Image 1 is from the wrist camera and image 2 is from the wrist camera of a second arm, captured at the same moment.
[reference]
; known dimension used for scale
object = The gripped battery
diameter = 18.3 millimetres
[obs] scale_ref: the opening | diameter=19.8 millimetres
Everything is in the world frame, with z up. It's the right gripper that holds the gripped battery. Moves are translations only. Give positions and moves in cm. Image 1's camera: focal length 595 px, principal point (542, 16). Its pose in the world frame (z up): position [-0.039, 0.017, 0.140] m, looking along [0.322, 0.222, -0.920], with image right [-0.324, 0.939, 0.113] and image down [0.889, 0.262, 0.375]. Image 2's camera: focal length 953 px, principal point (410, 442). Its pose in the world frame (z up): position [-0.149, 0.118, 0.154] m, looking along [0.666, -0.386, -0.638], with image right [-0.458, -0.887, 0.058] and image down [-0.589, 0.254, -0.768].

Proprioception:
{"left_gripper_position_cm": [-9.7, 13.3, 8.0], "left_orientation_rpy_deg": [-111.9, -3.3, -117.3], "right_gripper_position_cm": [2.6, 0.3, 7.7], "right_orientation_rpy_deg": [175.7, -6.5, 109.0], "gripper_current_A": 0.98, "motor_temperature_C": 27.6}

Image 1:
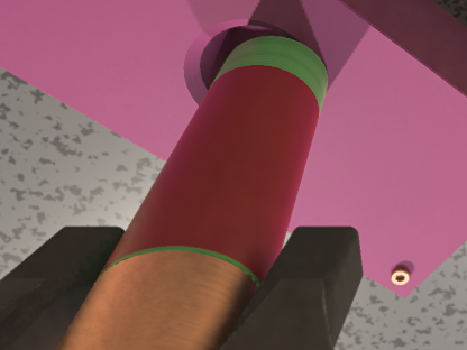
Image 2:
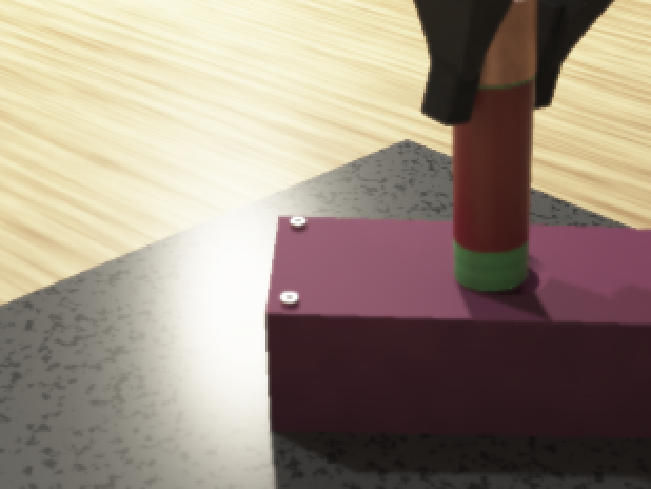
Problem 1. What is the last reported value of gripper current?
0.98 A
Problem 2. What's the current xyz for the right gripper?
[2.6, 0.3, 7.7]
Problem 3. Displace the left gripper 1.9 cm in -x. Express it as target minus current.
[-1.9, 0.0, 0.0]
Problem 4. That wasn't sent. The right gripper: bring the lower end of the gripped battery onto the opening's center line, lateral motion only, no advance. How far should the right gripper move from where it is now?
[0.2, -0.5, 0.0]
